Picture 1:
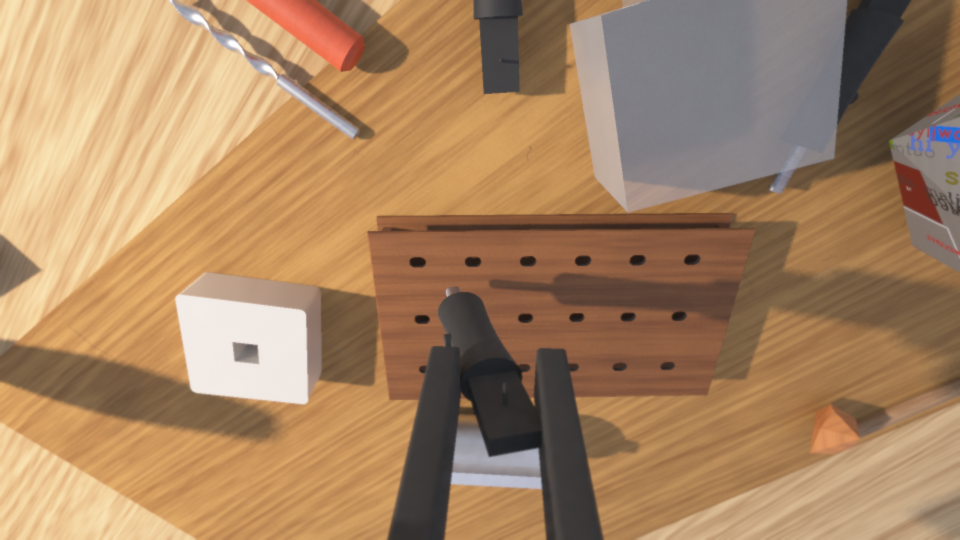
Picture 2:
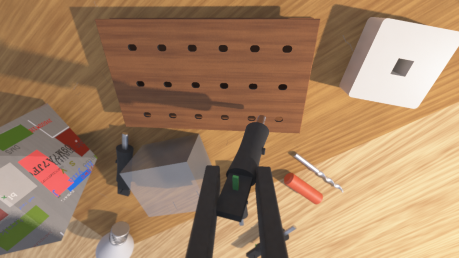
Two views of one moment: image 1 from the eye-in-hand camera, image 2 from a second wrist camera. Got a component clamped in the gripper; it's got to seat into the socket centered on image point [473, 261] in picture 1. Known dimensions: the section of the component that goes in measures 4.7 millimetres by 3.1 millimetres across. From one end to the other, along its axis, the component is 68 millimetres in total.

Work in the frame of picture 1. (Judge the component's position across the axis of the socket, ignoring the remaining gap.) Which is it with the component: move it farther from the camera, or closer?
Move it closer to the camera, 6 mm.
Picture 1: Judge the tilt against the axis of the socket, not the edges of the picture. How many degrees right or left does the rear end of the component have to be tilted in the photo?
11° left.
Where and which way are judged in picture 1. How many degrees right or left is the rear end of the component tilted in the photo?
11° right.
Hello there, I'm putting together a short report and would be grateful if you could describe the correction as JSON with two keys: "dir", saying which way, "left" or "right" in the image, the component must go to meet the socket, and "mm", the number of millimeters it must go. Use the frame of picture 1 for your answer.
{"dir": "right", "mm": 6}
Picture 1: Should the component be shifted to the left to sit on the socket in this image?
No
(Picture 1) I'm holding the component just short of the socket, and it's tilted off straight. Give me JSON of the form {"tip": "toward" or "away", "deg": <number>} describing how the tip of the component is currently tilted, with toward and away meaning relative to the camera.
{"tip": "away", "deg": 7}
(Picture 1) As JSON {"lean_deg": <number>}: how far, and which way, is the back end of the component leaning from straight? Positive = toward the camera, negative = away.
{"lean_deg": 7}
